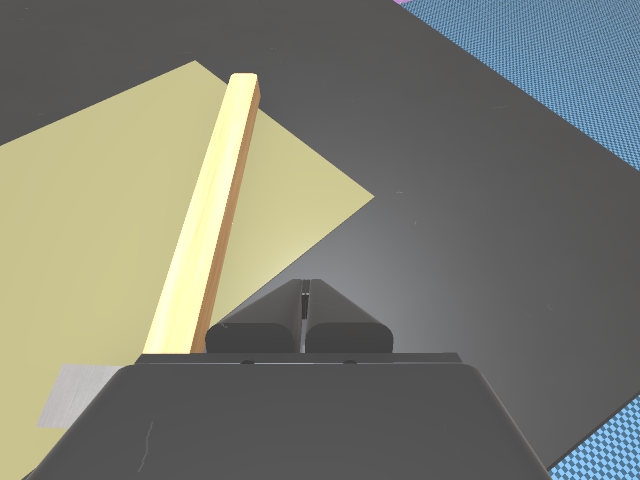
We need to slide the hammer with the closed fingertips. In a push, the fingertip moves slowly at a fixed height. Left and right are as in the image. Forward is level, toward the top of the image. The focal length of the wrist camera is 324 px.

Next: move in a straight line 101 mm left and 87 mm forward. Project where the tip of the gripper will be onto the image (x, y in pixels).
(162, 173)

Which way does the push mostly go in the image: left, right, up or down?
left

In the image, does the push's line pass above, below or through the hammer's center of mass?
Above it

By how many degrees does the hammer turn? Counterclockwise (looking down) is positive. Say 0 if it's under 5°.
29

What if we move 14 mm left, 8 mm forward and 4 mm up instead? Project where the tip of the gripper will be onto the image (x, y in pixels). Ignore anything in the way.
(281, 275)

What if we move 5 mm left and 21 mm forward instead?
(298, 257)

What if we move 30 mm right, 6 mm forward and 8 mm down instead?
(358, 287)

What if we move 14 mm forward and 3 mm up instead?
(307, 266)
